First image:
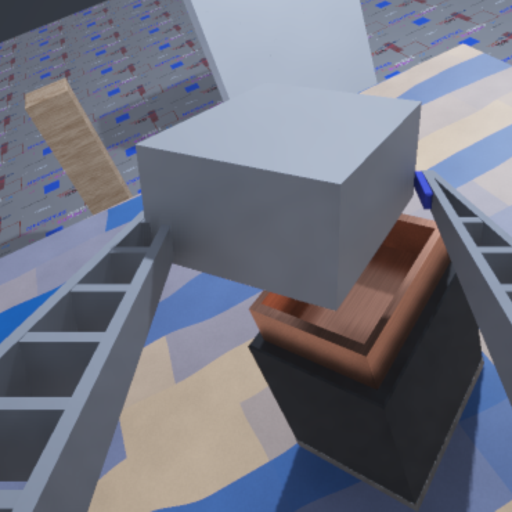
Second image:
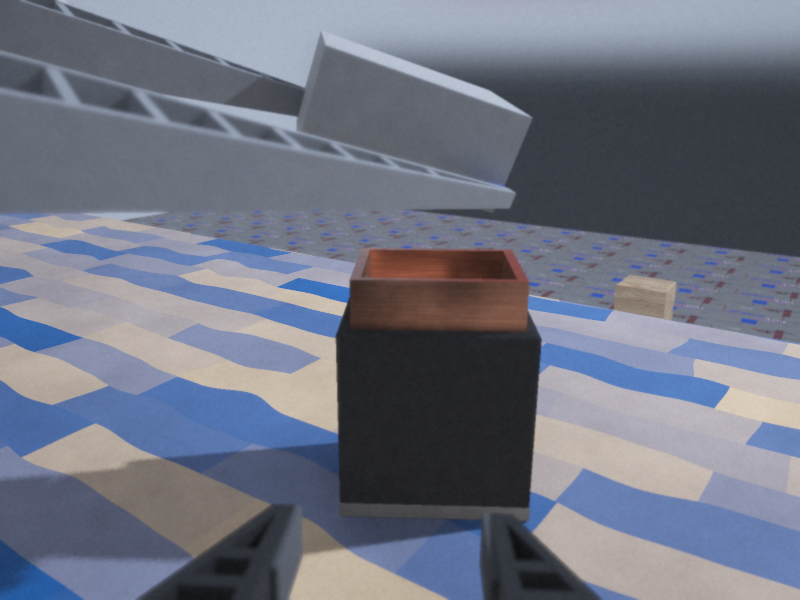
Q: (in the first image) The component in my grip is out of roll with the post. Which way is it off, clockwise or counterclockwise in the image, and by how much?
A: Counterclockwise, by 11°.
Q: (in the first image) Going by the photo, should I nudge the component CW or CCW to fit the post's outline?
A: Nudge it 11° CW.
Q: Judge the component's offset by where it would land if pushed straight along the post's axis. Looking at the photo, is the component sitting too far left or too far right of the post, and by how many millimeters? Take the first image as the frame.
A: Too far left, 10.1 mm
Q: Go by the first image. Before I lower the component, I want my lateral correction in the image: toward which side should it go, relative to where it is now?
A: The right.
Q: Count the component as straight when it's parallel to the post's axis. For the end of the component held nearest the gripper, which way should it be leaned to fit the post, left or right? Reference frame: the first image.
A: left
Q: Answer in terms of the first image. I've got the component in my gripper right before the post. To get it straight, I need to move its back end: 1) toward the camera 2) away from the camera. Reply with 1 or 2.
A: 1
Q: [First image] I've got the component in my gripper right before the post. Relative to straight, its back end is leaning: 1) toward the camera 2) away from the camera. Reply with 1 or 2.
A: 2
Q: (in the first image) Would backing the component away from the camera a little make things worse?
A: No
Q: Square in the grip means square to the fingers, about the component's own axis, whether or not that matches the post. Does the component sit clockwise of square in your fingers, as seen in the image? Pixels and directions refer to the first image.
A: Yes
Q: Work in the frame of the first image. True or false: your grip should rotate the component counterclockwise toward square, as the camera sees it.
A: True
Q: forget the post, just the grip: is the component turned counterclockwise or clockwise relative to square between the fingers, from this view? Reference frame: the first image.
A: clockwise
